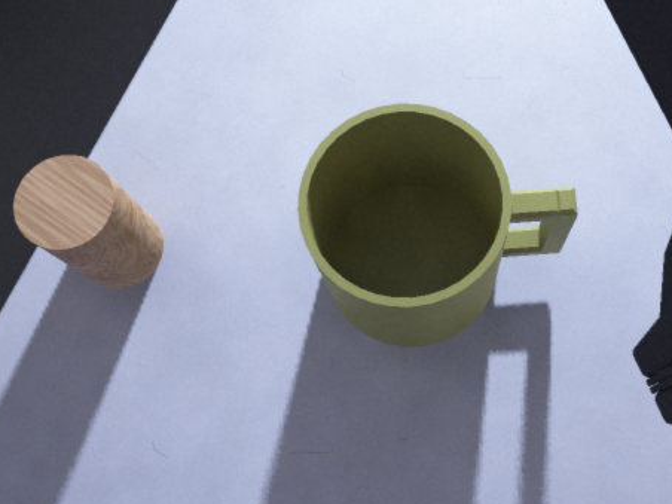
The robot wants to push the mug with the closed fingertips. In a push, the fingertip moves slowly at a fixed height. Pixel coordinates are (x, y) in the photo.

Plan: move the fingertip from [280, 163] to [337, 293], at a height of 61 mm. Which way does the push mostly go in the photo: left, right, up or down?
down

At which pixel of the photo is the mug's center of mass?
[422, 239]

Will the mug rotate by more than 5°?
Yes.
